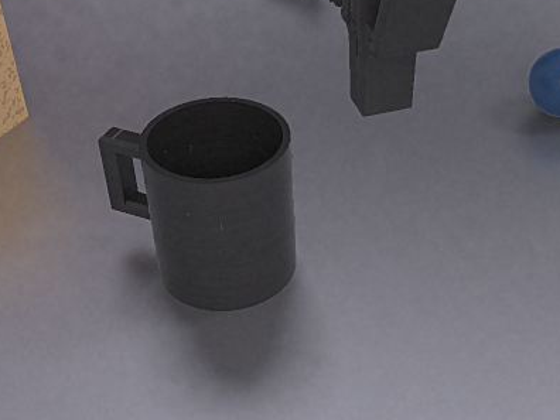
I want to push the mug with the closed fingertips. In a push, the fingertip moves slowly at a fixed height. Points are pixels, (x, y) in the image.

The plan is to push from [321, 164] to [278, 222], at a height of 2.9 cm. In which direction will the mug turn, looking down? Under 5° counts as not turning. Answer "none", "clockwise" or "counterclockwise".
clockwise

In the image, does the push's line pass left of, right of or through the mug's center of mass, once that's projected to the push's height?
Right of it

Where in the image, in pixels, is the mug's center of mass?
[211, 208]
